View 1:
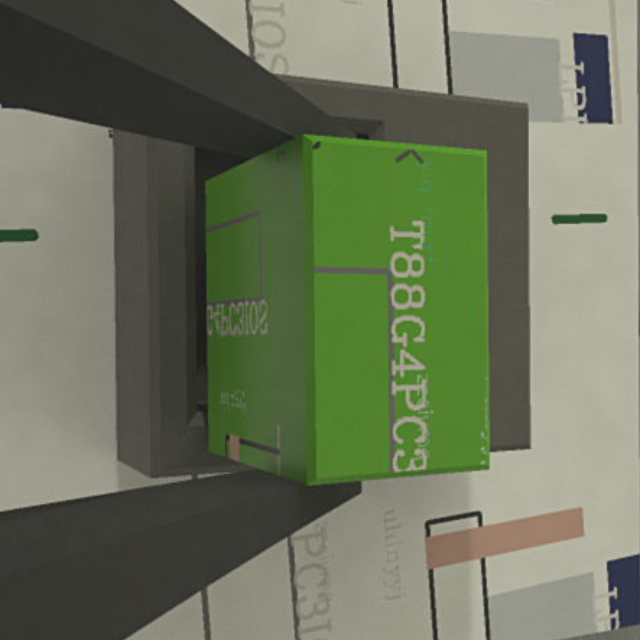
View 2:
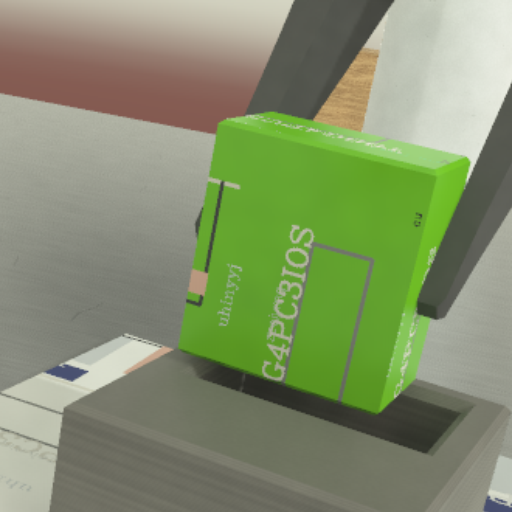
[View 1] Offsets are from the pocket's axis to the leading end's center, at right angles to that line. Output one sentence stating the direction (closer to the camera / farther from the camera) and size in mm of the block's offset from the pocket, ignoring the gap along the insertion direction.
The block is 2.5 mm closer to the camera.

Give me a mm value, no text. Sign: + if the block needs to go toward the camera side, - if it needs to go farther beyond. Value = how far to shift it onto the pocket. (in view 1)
-2.5

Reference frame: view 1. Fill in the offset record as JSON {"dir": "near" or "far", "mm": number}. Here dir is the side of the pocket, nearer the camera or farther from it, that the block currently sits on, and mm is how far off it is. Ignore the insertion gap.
{"dir": "near", "mm": 2.5}

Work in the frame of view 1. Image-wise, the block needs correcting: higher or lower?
Higher

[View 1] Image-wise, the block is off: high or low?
Low

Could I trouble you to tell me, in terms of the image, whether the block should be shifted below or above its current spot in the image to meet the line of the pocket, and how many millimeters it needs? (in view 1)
Above, 7.7 mm
